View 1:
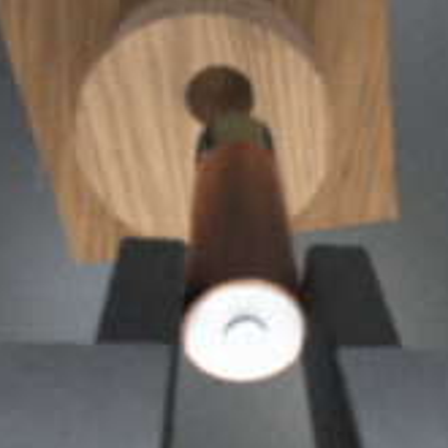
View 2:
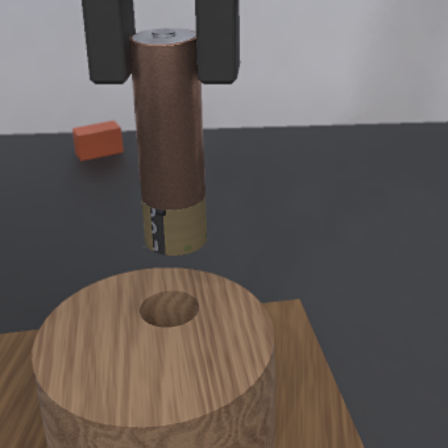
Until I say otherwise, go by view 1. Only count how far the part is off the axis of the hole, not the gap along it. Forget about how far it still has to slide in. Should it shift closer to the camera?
Yes
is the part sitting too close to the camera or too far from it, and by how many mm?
too far from the camera, 2.7 mm
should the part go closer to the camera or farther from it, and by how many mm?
closer to the camera, 2.7 mm
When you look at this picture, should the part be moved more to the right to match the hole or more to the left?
left
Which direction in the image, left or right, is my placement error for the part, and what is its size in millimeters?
Right, 4.6 mm
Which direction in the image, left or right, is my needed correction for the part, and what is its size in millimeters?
Left, 4.6 mm
